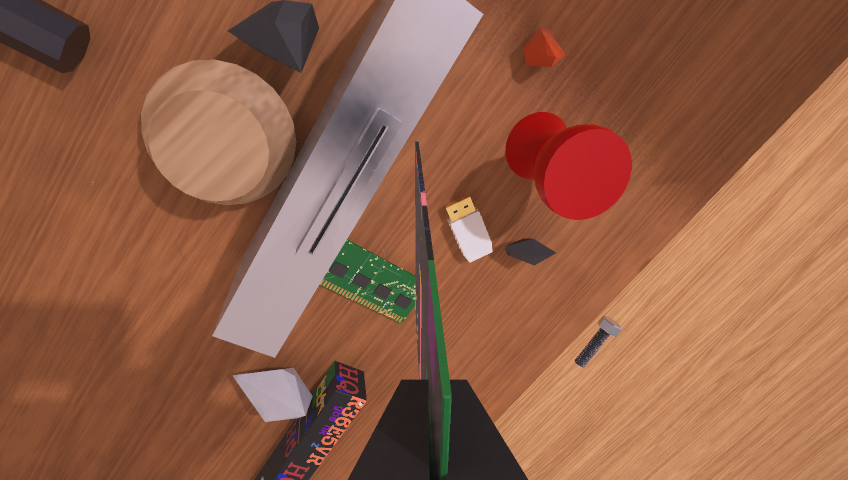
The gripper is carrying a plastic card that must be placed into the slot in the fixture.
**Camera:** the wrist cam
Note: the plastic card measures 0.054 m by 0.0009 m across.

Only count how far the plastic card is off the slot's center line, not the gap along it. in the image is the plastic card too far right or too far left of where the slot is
too far right

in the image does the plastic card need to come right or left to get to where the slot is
left

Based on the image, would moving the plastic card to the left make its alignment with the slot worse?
No

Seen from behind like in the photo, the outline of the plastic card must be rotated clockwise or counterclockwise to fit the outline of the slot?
clockwise

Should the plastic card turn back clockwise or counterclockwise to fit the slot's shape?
clockwise

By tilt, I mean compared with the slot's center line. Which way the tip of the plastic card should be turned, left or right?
It should be turned to the left.

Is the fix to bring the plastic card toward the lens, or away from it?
Toward the lens, 4 mm.

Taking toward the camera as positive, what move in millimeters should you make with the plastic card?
4 mm

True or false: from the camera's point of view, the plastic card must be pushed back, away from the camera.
False

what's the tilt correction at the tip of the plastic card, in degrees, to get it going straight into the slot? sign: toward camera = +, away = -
-2°
